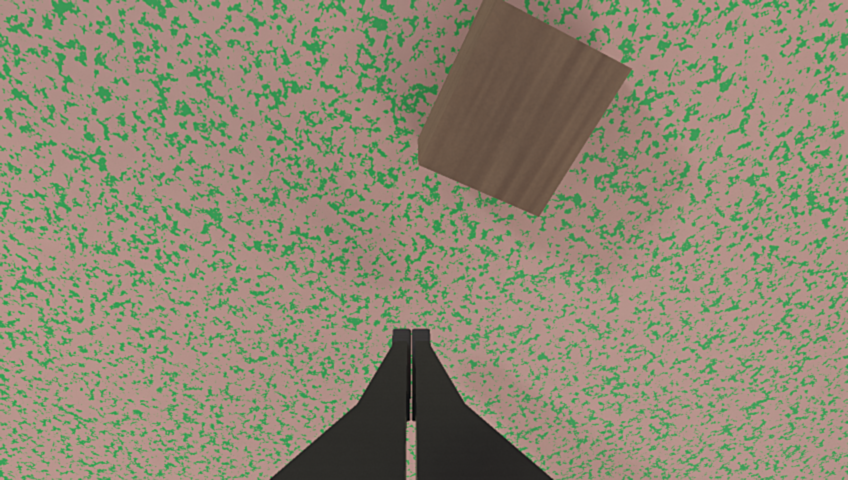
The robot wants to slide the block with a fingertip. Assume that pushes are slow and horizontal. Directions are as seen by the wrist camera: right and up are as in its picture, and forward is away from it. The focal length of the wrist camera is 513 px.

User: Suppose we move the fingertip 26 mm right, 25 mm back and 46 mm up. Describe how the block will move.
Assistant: It slides, and turns counterclockwise by about 20° (seen from above).
